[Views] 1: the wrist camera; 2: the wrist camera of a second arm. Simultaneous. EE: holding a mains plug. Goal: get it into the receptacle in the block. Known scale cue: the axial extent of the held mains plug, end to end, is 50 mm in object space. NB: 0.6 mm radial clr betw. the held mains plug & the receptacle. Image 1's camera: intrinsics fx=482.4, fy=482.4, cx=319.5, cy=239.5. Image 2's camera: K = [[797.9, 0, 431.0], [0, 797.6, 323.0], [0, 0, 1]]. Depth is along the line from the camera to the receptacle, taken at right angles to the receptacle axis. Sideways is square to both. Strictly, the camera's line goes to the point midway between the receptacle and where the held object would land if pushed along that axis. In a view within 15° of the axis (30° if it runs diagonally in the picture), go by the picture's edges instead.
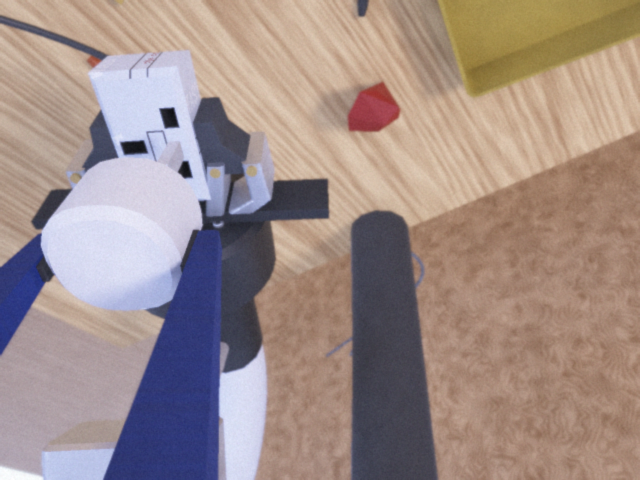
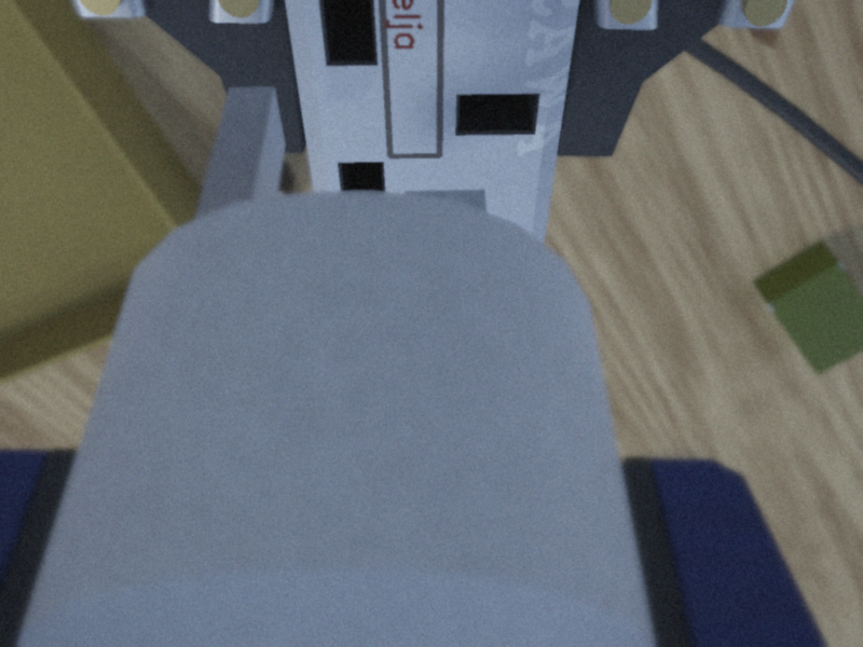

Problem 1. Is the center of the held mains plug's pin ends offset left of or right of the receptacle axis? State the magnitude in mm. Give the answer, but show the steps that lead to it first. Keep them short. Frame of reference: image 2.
Tip at (371,203), receptacle at (434,115)
Gap along the axis ≈ 19.7 mm
Pushed straight in, it lands at (376,91)
Its miss has a component of 58.5 px left
Scale that way ≈ 8.37 px/mm
Offset = 58.5 / 8.37 = 7.0 mm
Answer: left, 7.0 mm

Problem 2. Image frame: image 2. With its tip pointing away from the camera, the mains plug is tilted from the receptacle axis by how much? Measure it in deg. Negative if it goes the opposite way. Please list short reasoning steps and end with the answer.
Tip at (371,203)
30 mm back along its center line: (358,460)
If it were straight, that would be at (358,460)
The difference has a component of 0.0 px towards the camera
At about 6.63 px/mm, that's 0.0 / 6.63 = 0.0 mm
Its back end leans asin(0.0 / 30) = 0° that way
Answer: 0

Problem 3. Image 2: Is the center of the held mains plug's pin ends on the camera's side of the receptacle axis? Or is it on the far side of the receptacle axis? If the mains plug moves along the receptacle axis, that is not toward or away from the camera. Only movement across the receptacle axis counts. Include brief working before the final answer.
Image 2: tip at (371,203), receptacle at (434,115)
Image 1: tip at (159,178), receptacle at (152,146)
Let g be the gap along the axis, d the offset away from image 2's camera, and s the offset to the right in image 2
s ≈ -7.0 mm
In image 2 it looks 8.4 mm out along the axis: 0.58 g + 0.82 d + 0.05 s = 8.4
In image 1 it looks 8.7 mm out along the axis: 0.53 g - 0.65 d + 0.54 s = 8.7
Solving: g = 19.6 mm, d = -3.2 mm
Answer: camera's side

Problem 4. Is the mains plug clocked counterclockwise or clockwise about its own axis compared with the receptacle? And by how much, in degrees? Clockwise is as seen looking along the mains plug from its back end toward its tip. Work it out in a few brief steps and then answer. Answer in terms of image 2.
Across its tip, its midline runs from (258,205) to (483,201)
Matched to the receptacle, that would run from (258,204) to (483,202)
So it's rolled about 1° counterclockwise
Answer: counterclockwise, 1°

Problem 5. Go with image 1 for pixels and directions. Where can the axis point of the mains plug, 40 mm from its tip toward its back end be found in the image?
(122,247)

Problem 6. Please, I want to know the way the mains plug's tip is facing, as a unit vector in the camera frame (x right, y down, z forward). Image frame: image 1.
[0.00, -0.61, 0.80]

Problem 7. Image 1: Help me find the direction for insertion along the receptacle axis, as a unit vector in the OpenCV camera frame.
[0.00, -0.61, 0.80]

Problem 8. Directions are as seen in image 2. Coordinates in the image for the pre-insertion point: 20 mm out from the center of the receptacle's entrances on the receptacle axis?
(438,229)

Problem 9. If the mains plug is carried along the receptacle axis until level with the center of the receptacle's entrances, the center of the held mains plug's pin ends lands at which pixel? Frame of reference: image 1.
(172,153)
